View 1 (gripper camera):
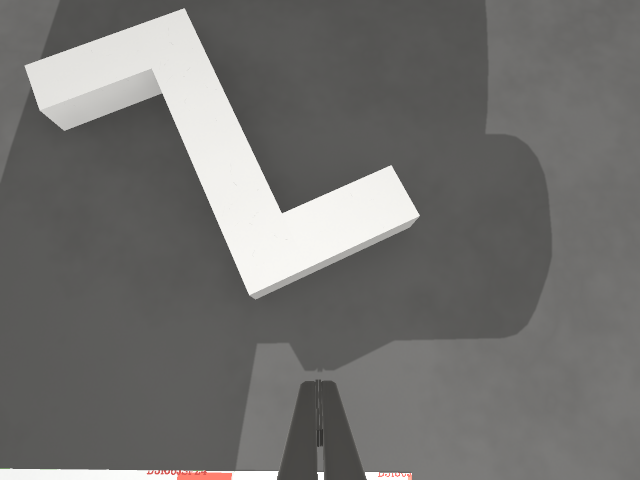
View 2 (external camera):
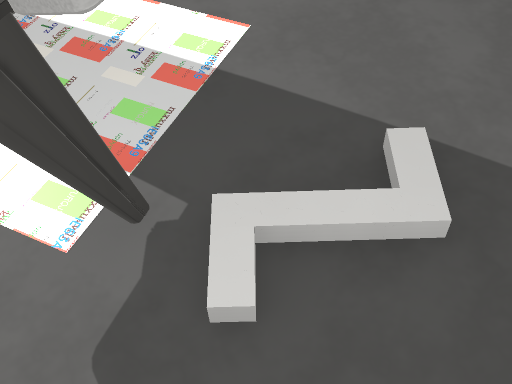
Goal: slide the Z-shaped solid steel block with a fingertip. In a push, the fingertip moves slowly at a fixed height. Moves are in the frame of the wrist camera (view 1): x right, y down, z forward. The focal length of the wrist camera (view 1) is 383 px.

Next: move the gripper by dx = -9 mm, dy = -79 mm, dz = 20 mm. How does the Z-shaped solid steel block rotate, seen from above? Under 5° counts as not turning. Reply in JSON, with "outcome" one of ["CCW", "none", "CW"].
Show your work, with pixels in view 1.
The push goes from (318, 387) to (295, 154).
In view 1, it goes mostly up.
The center of mass is at (218, 147).
The push's line passes right of the center of mass.
Pushing up, right of the center of mass, turns it counterclockwise.
Answer: {"outcome": "CCW"}

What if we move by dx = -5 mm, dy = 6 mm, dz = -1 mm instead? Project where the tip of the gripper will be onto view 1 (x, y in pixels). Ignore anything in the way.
(301, 408)

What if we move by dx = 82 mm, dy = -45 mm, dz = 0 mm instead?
(572, 249)
